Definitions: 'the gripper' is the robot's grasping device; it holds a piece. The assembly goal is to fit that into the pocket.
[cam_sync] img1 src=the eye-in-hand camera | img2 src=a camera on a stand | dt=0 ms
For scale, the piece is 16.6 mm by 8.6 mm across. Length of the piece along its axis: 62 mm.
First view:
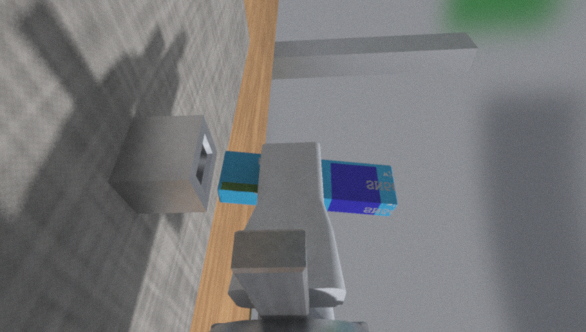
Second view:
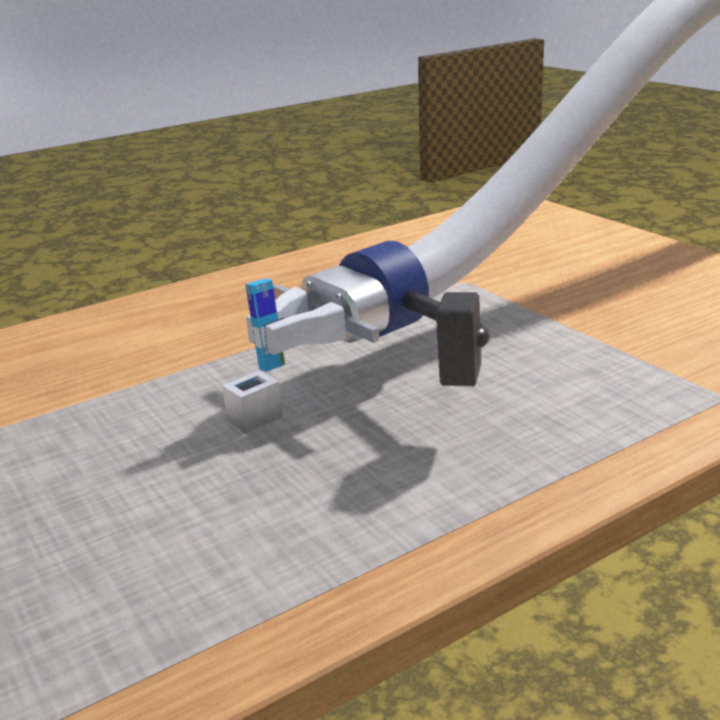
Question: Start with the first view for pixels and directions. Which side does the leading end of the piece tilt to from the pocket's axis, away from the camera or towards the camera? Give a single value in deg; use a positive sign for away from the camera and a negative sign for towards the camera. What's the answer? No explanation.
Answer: -5.7
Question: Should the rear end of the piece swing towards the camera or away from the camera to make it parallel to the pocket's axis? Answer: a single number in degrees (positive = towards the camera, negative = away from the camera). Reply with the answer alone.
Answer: 5.7
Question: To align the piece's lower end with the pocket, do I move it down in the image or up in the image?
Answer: up
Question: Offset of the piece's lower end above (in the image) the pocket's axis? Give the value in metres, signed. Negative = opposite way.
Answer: -0.005
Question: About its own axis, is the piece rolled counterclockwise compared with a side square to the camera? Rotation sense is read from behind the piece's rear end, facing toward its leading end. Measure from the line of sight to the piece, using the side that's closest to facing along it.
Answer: no
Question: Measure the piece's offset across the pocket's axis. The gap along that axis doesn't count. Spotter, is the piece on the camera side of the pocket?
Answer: Yes
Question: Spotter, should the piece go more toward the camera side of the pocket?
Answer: No
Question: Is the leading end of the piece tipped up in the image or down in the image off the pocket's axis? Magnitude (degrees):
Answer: 6.9 deg up
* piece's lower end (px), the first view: (222, 176)
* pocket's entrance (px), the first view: (204, 163)
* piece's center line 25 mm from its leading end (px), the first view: (291, 182)
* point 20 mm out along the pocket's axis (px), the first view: (253, 161)
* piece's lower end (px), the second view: (272, 367)
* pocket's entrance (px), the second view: (250, 383)
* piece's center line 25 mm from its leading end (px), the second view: (266, 333)
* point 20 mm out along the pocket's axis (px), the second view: (247, 357)
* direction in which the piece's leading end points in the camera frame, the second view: [0.12, 0.94, 0.32]
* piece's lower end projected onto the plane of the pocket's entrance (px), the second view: (273, 381)
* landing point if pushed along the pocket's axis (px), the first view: (191, 177)
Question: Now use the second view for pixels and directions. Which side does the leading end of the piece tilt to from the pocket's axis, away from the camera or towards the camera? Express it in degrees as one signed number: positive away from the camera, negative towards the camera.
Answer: -8.6
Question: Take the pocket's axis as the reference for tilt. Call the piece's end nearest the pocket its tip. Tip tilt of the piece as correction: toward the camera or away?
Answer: As correction, the tip should be tilted 8.6° away from the camera.
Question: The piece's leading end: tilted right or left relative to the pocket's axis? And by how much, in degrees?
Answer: 2.7 deg right
